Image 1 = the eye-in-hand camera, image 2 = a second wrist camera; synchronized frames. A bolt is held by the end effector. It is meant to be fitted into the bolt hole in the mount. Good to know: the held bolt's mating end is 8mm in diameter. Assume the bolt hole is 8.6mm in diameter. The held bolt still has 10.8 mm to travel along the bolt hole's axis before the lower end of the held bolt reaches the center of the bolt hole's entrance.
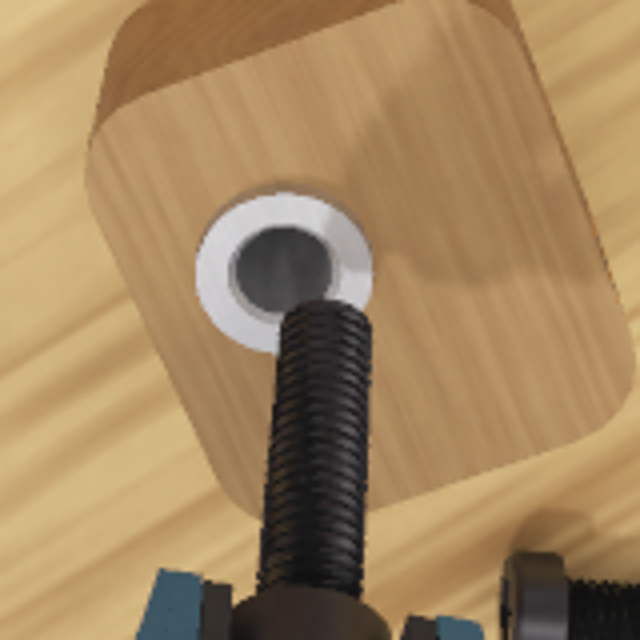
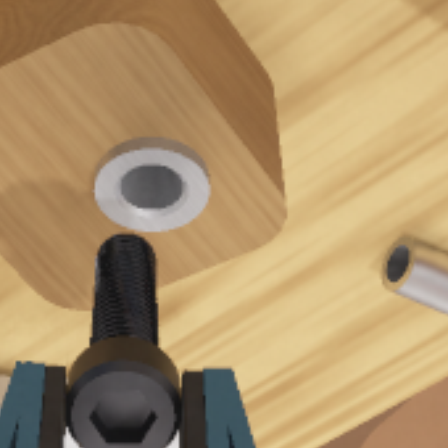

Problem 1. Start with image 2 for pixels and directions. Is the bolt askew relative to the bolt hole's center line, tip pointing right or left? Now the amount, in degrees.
0°

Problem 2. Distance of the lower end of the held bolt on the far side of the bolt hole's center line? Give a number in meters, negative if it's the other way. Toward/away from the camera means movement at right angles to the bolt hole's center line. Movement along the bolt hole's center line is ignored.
0.001

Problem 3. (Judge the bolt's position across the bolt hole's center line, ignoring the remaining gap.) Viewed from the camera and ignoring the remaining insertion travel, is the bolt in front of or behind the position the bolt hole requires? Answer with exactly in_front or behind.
behind

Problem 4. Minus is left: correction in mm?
3 mm

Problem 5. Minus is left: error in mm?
-3 mm

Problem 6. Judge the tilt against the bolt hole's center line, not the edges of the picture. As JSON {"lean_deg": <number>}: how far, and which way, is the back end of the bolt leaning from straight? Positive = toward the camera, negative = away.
{"lean_deg": 20}
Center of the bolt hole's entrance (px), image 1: (284, 275)
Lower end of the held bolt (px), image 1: (326, 328)
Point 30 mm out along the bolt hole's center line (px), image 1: (285, 467)
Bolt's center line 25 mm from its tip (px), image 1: (309, 592)
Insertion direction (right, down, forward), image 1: [-0.01, -0.31, 0.95]
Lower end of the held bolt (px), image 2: (126, 259)
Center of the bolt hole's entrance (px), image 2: (151, 191)
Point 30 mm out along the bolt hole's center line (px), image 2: (151, 378)
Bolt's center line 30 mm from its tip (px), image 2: (123, 394)
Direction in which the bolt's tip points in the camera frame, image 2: [0.01, -0.24, 0.97]
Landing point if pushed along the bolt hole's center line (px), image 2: (127, 198)
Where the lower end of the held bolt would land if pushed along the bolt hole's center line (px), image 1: (323, 267)

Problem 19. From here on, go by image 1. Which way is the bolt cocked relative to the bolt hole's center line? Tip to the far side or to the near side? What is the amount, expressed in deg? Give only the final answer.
Near side, 20°

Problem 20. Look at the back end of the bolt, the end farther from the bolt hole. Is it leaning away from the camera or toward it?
Away
